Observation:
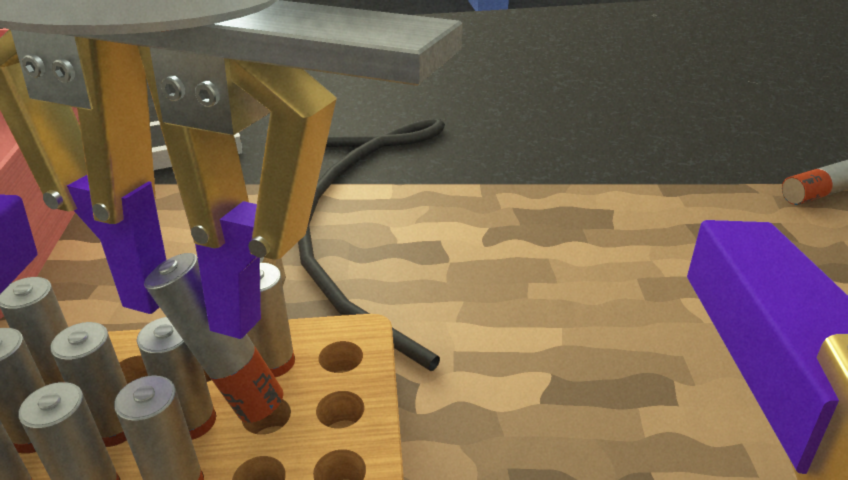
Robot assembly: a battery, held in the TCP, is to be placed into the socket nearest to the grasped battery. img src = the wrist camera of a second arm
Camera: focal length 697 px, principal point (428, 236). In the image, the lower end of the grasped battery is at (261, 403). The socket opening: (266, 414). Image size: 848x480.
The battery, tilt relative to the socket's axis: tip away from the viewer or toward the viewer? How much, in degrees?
Toward, 10°

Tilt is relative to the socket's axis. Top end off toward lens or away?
away

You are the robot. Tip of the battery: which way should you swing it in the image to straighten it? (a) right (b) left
b

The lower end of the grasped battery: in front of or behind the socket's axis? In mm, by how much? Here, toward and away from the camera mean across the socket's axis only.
In front, 5.4 mm

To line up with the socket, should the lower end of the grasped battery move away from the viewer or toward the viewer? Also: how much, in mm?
Away, 5.4 mm
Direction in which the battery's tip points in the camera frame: [0.34, 0.80, 0.50]
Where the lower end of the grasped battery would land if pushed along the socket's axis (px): (266, 429)
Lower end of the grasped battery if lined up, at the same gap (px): (260, 389)
